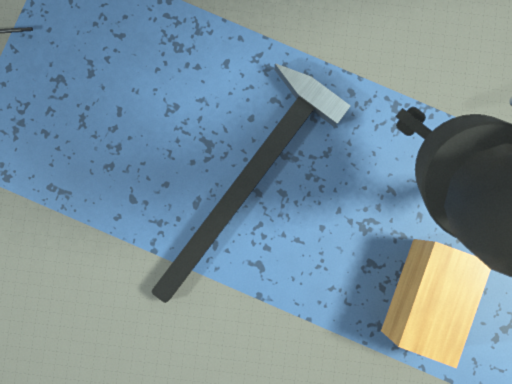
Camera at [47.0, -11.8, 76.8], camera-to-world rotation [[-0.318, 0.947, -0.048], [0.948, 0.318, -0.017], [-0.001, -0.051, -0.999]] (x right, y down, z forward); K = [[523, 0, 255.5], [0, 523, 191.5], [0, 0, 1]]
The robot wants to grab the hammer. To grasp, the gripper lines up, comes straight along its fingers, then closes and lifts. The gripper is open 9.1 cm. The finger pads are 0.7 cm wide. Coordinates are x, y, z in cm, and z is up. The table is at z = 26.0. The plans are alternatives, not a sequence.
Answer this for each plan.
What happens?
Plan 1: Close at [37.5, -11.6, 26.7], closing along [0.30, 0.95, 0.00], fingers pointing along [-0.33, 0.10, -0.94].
It's held firmly, and lifts cleanly.
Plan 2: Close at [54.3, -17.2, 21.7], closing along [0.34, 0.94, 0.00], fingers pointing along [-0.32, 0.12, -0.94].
A finger hits the table on the way in.
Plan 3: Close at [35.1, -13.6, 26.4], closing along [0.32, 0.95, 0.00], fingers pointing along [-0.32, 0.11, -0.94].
It's held firmly, and lifts cleanly.
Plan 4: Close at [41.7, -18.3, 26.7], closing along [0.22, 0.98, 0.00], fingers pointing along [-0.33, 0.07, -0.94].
A finger hits the hammer on the way in.
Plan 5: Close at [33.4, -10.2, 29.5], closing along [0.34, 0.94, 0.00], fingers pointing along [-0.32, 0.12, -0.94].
The fingers miss it, and close on air.
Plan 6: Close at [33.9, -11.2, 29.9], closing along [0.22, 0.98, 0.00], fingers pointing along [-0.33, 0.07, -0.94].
The fingers miss it, and close on air.
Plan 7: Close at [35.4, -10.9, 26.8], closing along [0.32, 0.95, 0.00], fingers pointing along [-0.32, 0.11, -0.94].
It's held firmly, and lifts cleanly.
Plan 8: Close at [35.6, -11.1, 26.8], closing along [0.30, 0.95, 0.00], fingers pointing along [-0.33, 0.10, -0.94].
It's held firmly, and lifts cleanly.
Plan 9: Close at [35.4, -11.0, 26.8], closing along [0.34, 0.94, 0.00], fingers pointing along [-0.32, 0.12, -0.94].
It's held firmly, and lifts cleanly.
